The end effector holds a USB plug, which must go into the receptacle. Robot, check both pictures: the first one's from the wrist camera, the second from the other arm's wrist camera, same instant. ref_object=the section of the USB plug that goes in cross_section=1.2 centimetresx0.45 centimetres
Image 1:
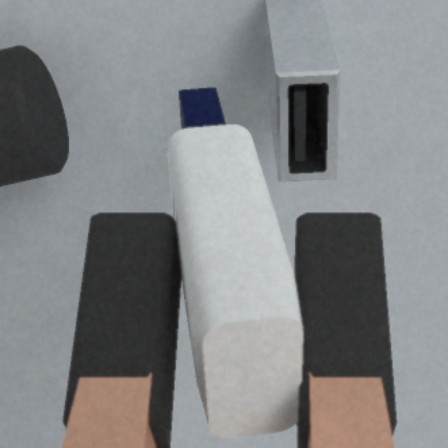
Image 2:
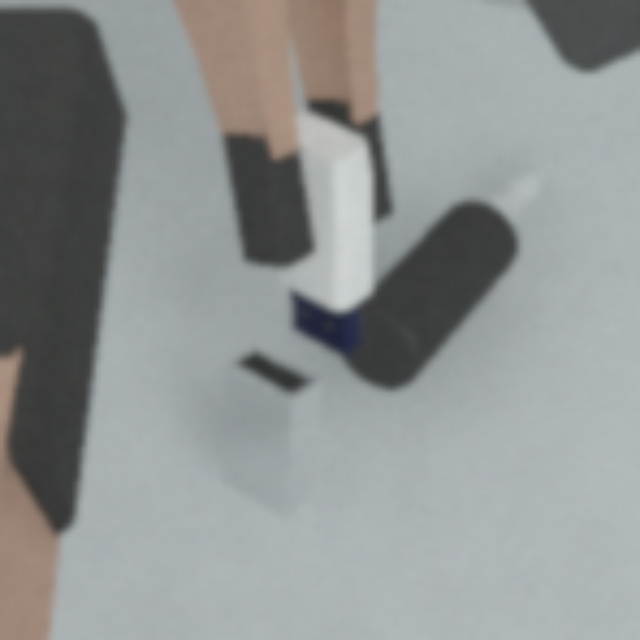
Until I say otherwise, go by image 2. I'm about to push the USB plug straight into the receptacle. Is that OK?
No. Tilt the USB plug's tail end 4° right and 5° farther from the camera, pivoting on its tip. Move the USB plug 8.6 mm left and 10.0 mm closer to the camera. Then push it straight in.
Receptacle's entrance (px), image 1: (308, 130)
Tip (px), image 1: (200, 132)
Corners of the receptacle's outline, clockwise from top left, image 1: (287, 84), (328, 82), (326, 172), (288, 174)
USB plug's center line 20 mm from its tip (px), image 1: (220, 228)
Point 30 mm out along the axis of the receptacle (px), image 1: (336, 285)
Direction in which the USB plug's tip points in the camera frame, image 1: [-0.17, -0.65, 0.74]
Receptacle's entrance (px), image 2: (272, 372)
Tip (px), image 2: (326, 338)
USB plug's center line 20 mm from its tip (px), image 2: (323, 247)
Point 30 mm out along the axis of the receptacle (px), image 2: (280, 221)
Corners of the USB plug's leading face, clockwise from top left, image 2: (291, 330), (308, 317), (361, 345), (344, 359)
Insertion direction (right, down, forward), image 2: [-0.11, 0.85, 0.52]
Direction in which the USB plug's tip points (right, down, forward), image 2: [-0.04, 0.80, 0.59]
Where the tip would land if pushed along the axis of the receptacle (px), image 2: (325, 339)
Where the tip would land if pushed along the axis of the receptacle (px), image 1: (200, 131)
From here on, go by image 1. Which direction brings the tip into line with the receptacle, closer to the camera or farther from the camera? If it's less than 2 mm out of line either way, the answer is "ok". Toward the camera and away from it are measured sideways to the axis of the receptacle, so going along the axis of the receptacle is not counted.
ok
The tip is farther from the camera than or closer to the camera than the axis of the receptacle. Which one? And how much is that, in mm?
1.1 mm closer
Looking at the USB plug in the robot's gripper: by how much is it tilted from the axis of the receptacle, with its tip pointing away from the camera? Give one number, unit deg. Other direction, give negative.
-1
